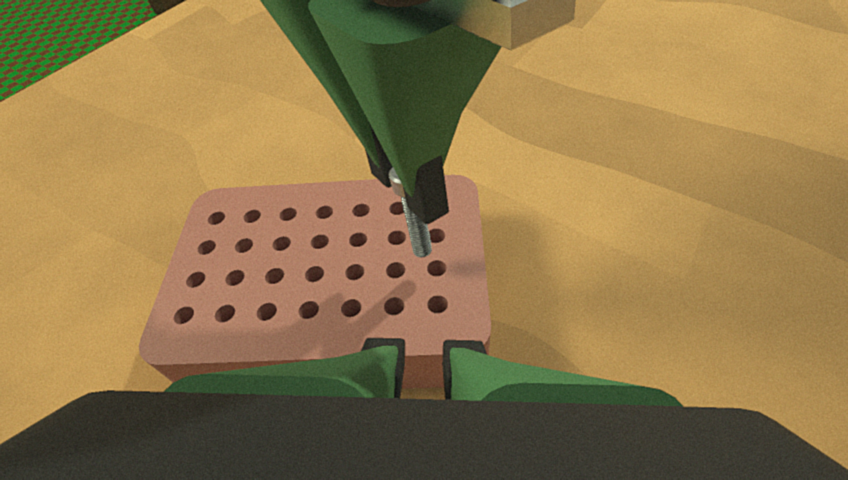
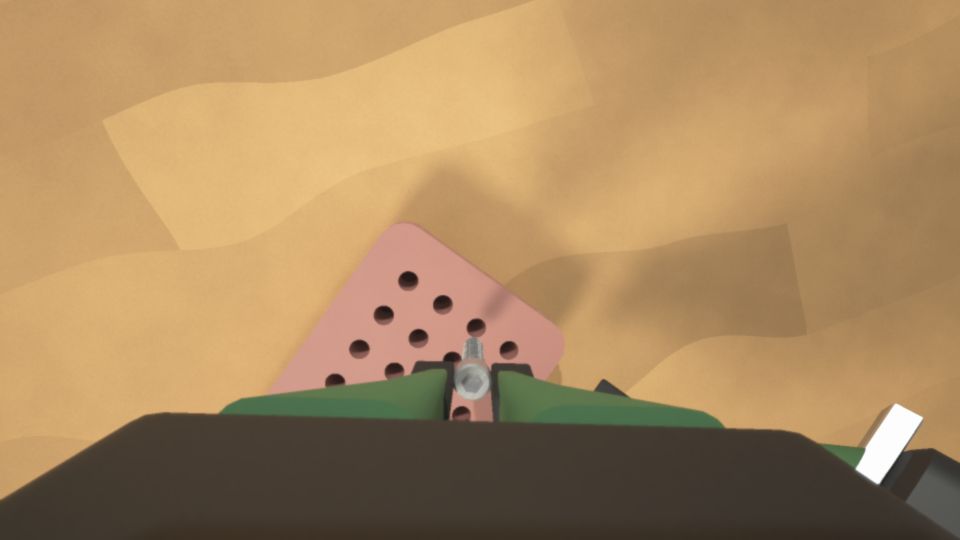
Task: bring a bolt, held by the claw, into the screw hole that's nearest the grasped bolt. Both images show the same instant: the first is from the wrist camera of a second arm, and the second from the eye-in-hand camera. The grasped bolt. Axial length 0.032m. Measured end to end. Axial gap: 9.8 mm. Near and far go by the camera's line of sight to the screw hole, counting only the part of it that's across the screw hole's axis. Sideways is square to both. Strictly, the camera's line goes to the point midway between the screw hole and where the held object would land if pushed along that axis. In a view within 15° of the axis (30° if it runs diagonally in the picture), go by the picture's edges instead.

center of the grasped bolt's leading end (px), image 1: (422, 251)
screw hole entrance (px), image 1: (436, 268)
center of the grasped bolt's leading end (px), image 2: (473, 346)
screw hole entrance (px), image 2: (476, 327)
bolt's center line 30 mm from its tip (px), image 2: (472, 380)
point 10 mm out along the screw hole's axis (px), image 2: (480, 336)
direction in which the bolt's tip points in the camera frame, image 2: [0.01, -0.11, 0.99]
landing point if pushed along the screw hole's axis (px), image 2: (469, 337)
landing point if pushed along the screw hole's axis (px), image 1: (425, 268)
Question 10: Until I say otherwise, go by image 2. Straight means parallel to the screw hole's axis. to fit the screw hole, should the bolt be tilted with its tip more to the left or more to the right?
left
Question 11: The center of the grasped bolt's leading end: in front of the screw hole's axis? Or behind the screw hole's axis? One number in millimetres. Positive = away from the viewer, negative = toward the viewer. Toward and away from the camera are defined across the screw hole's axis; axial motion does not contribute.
+2
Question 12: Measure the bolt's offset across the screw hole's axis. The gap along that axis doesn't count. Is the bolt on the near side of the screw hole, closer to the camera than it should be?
No
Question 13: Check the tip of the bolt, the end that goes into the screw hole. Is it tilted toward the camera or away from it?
Away from it
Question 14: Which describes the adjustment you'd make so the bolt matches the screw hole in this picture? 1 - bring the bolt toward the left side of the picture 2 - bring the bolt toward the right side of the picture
2
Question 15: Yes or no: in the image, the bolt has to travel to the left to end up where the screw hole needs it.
No
